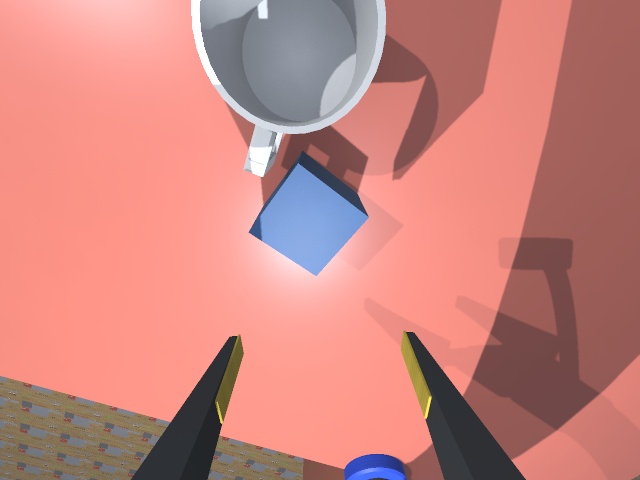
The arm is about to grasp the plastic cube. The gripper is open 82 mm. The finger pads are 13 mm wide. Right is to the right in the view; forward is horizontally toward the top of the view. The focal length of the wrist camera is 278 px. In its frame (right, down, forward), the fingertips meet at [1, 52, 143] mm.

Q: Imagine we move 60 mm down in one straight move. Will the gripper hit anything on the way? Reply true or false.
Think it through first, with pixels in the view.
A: Path of the gripper's tip: [322, 342] to [320, 278]
Height above the table: 123 mm to 63 mm
Nothing is in the way.
Answer: false

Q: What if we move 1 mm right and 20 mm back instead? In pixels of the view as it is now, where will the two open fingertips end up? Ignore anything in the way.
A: [249, 371] and [399, 367]

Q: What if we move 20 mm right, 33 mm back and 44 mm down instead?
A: [290, 331] and [406, 328]
